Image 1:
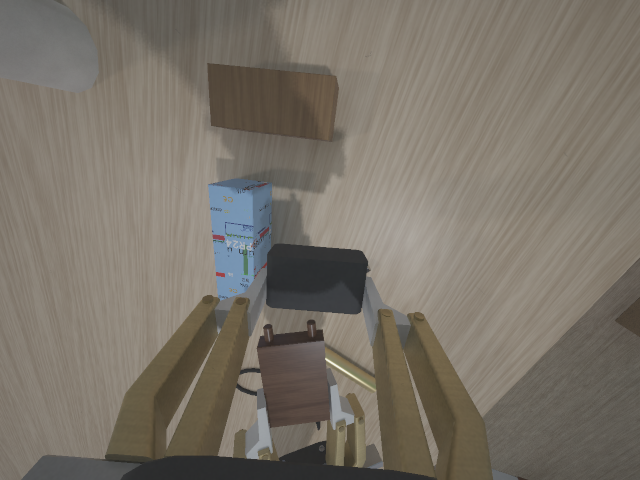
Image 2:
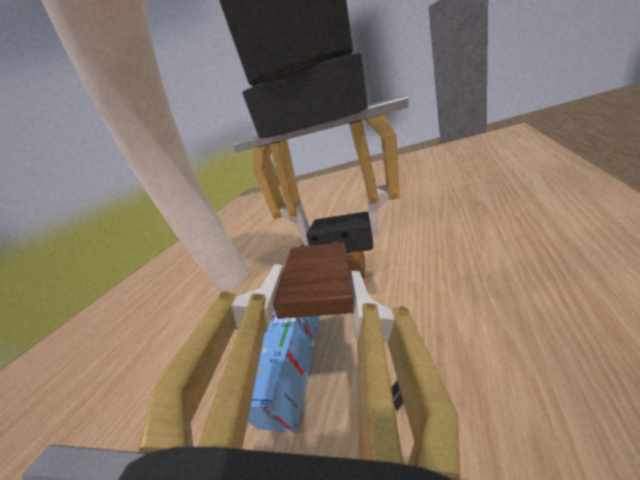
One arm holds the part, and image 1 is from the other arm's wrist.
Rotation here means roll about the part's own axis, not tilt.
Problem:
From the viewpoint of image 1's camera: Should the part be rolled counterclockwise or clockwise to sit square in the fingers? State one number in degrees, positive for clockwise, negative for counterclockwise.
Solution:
-12
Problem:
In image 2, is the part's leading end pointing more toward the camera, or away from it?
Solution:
away
